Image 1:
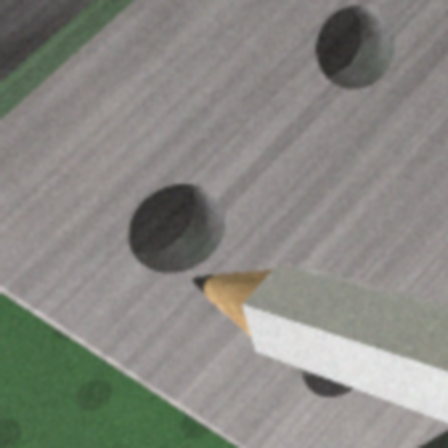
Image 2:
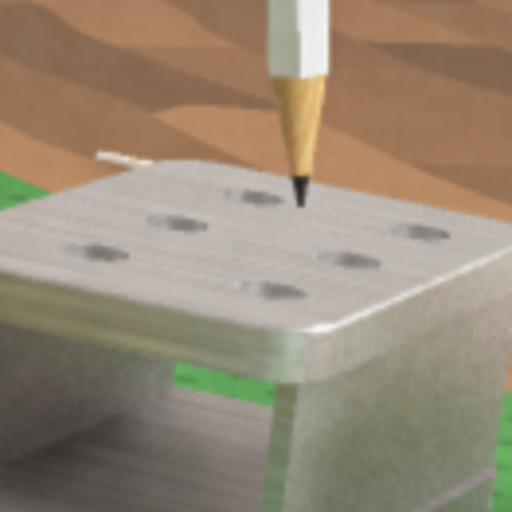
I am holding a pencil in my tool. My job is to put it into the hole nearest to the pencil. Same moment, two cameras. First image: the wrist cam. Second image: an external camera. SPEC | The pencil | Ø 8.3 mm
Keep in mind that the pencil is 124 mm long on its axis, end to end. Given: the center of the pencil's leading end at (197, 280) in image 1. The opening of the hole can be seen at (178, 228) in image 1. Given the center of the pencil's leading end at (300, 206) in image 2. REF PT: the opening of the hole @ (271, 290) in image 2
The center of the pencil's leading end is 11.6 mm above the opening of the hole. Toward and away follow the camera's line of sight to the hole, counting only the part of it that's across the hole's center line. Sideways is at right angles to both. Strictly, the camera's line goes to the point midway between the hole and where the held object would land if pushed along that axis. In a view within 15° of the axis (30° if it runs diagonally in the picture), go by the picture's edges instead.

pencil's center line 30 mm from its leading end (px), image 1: (377, 337)
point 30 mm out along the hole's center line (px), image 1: (339, 325)
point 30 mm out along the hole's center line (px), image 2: (301, 52)
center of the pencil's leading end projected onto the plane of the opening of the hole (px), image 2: (289, 297)
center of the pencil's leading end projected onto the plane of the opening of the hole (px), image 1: (141, 244)
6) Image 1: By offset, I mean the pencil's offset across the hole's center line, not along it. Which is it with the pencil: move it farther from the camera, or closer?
Move it farther from the camera, 1.8 mm.
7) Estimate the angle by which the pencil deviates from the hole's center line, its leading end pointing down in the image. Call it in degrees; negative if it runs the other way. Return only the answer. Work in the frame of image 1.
6.9
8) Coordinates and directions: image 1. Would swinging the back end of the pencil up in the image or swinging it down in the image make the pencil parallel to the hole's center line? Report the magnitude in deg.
down, 6.9 degrees
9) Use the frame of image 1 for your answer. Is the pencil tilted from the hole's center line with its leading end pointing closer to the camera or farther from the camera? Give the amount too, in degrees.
farther, 6.0 degrees
